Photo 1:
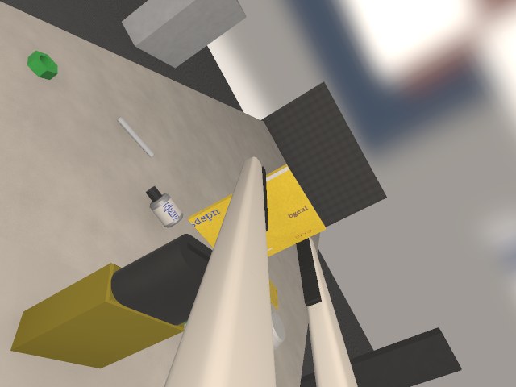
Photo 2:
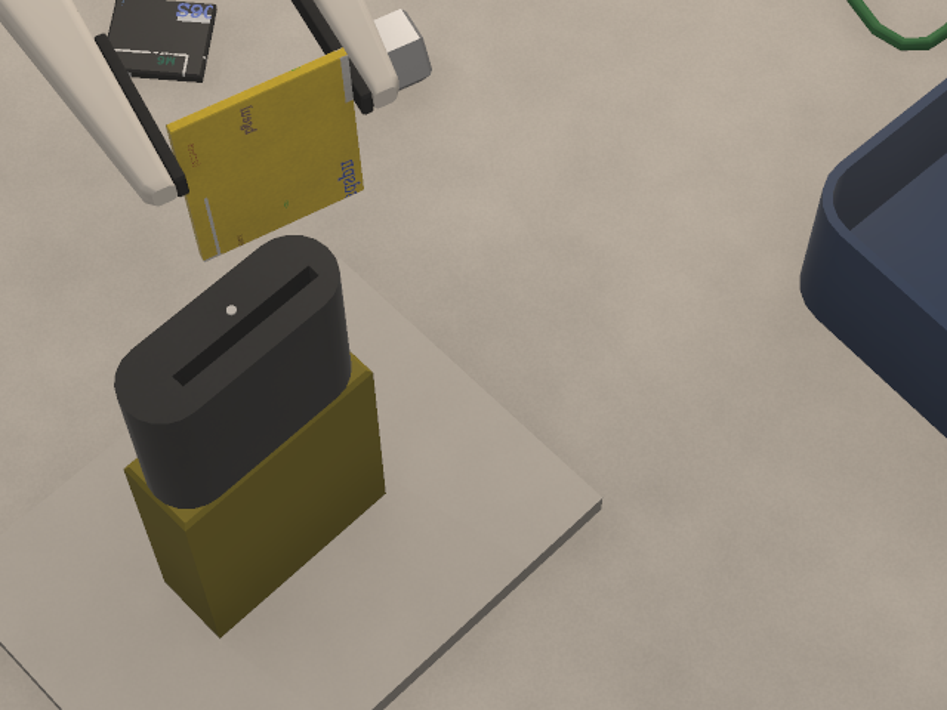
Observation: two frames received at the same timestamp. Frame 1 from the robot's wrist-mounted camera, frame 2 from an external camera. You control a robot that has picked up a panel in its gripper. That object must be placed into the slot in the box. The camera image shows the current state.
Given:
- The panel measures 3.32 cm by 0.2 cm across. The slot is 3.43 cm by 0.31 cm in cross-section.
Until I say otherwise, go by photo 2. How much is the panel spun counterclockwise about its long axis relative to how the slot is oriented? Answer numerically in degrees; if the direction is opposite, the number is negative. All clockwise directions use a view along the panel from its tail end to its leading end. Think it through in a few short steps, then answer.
Across its leading end, its midline runs from (202, 258) to (361, 186)
Matched to the slot, that would run from (215, 276) to (347, 169)
So it's rolled about 16° clockwise
=> -16
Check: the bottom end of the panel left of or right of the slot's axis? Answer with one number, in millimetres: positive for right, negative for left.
10.2
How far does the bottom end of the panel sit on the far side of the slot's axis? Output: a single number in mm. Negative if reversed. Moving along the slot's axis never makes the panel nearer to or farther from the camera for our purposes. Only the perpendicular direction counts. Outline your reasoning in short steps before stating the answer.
Photo 2: leading end at (282, 222), slot at (246, 325)
Photo 1: leading end at (212, 246), slot at (211, 260)
Let g be the gap along the axis, d the offset away from photo 2's camera, and s the offset to the right in photo 2
s ≈ 10.2 mm
In photo 2 it looks 17.5 mm out along the axis: 0.49 g + 0.87 d - 0.02 s = 17.5
In photo 1 it looks 3.1 mm out along the axis: 0.89 g - 0.43 d - 0.15 s = 3.1
Solving: g = 11.8 mm, d = 13.7 mm
=> 13.7
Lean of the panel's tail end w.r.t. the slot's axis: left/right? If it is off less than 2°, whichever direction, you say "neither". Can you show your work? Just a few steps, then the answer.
Leading end at (282, 222)
30 mm back along its center line: (265, 134)
If it were straight, that would be at (267, 132)
The difference has a component of 2.1 px left
At about 5.74 px/mm, that's 2.1 / 5.74 = 0.4 mm
Its tail end leans asin(0.4 / 30) = 1° that way, so its leading end points right
=> neither
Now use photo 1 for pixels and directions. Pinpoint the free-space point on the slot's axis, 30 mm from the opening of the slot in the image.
(266, 233)
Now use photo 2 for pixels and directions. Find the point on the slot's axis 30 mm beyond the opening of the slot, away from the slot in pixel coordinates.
(229, 243)
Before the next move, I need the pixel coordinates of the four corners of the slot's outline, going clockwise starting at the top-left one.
(172, 376), (308, 265), (319, 275), (182, 386)
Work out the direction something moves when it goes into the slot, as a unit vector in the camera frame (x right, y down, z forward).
[0.01, 0.47, 0.88]
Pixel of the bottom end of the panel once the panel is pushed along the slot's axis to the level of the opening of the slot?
(287, 254)
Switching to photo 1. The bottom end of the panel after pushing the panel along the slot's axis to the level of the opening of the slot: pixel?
(189, 258)
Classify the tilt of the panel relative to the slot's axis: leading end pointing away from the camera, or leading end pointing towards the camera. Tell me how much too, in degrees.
1° towards
